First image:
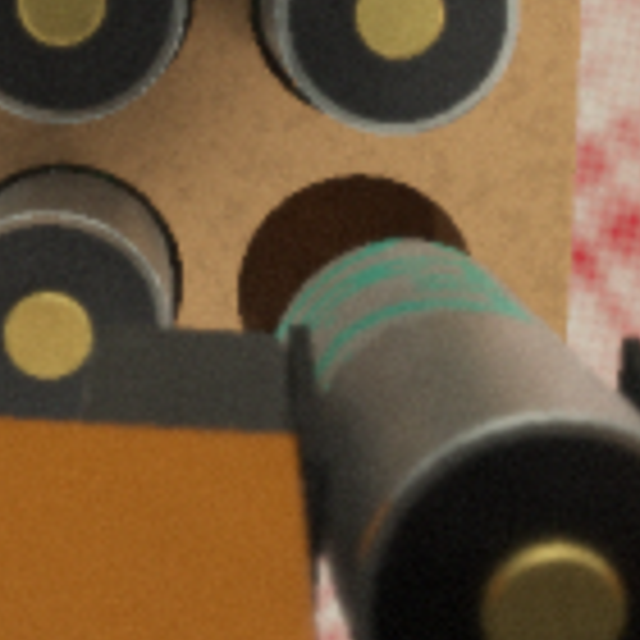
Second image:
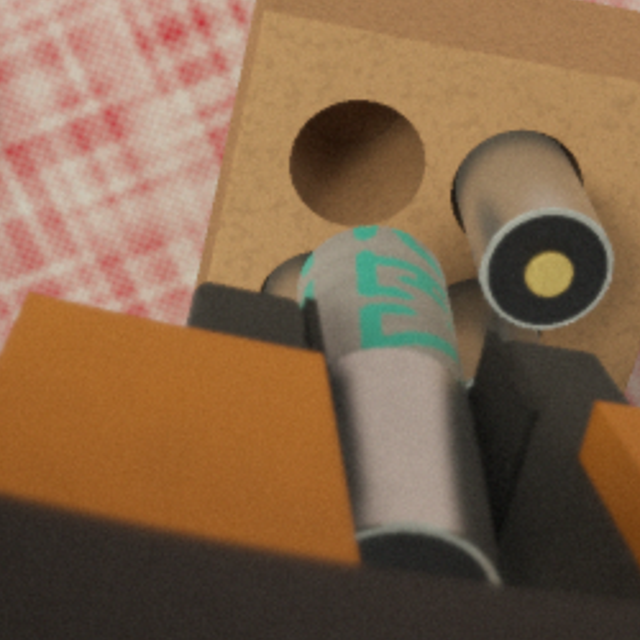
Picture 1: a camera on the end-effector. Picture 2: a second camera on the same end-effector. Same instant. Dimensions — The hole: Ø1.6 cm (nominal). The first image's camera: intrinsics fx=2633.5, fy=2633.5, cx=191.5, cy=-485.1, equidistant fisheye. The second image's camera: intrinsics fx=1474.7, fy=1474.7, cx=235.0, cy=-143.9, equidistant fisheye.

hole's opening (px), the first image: [357, 292]
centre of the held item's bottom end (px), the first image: [402, 368]
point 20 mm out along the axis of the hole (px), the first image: [381, 339]
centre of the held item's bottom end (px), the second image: [371, 291]
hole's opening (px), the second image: [357, 164]
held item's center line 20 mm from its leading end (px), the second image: [379, 393]
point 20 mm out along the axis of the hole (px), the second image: [366, 232]
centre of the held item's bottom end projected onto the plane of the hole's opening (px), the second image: [356, 168]
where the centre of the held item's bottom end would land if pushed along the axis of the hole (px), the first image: [357, 285]
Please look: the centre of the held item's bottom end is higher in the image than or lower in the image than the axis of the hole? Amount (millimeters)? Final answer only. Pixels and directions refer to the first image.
0.5 mm higher
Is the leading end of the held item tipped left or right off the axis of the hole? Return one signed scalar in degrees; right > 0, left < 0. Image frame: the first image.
-1.0
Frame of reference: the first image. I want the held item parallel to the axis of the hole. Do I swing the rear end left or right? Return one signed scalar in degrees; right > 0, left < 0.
-1.0
